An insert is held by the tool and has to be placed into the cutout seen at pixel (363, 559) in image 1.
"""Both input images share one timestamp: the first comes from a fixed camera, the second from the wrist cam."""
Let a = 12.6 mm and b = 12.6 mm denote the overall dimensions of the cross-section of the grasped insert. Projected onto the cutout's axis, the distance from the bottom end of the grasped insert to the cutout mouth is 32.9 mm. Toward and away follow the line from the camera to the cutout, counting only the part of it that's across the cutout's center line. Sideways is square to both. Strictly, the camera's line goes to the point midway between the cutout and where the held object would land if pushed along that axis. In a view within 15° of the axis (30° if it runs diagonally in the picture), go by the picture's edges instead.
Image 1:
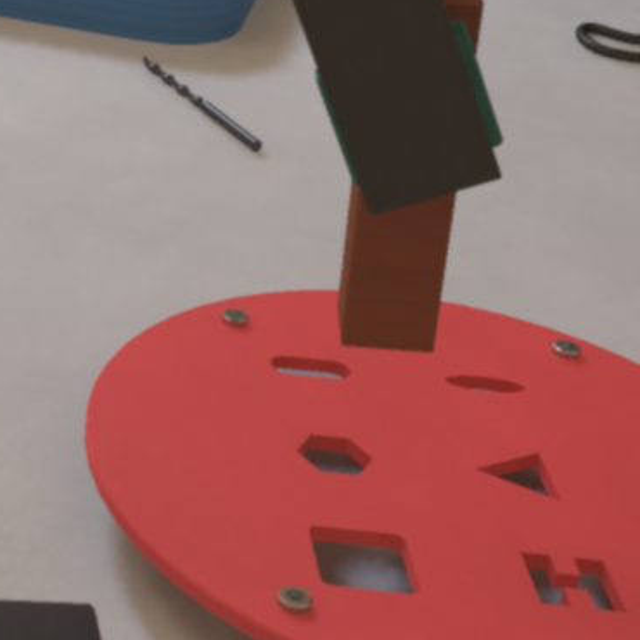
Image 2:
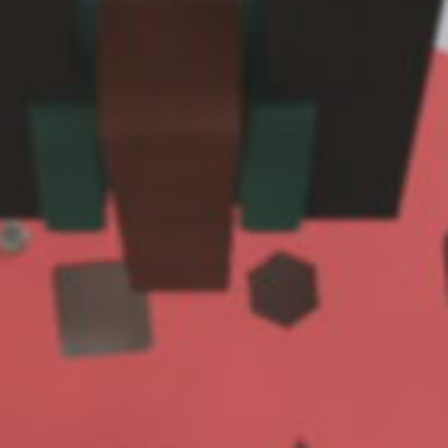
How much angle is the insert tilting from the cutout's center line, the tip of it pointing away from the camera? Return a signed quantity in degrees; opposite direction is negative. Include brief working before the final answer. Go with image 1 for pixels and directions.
Tip at [384, 327]
10 mm back along its center line: [392, 266]
If it were straight, that would be at [397, 266]
The difference has a component of 1.2 px closer to the camera
At about 3.04 px/mm, that's 1.2 / 3.04 = 0.4 mm
Its back end leans asin(0.4 / 10) = 2° that way, so its tip points farther from the camera
=> 2
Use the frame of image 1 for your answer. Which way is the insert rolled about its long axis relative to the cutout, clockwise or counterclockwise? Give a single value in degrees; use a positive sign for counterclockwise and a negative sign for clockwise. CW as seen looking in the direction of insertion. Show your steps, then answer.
Across its tip, its midline runs from [338, 323] to [430, 330]
Matched to the cutout, that would run from [339, 326] to [429, 328]
So it's rolled about 6° clockwise
=> -6
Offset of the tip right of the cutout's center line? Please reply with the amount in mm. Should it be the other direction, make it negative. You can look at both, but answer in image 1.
-4.3
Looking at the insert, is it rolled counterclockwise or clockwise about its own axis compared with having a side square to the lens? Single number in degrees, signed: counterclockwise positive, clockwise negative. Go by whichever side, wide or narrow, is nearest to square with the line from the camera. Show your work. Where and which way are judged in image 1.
Across its tip, its midline runs from [338, 323] to [430, 330]
Square to the camera, that would run from [339, 320] to [430, 333]
So it's rolled about 7° counterclockwise
=> 7
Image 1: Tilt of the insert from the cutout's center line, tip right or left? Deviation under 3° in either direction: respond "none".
Right
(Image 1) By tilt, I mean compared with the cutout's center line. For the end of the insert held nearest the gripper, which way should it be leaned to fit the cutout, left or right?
right
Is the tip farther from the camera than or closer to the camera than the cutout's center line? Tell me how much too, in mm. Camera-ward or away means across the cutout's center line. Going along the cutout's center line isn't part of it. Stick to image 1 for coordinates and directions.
10.7 mm farther
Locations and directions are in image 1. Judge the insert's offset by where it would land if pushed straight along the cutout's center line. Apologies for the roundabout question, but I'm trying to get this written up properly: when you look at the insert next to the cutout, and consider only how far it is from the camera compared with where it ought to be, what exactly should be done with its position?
Move it closer to the camera
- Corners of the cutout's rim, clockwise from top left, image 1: [307, 524], [403, 534], [422, 595], [321, 584]
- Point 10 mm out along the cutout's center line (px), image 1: [376, 503]
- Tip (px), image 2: [179, 243]
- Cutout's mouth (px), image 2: [102, 308]
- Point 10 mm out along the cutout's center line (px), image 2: [98, 295]
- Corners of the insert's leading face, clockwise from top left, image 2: [129, 194], [229, 193], [229, 292], [128, 292]
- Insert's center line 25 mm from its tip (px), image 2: [175, 172]
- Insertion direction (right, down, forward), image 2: [0.00, 0.00, 1.00]
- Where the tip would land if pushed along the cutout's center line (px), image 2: [177, 292]
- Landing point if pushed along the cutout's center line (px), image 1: [342, 511]
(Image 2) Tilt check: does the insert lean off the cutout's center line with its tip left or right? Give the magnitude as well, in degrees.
1° right
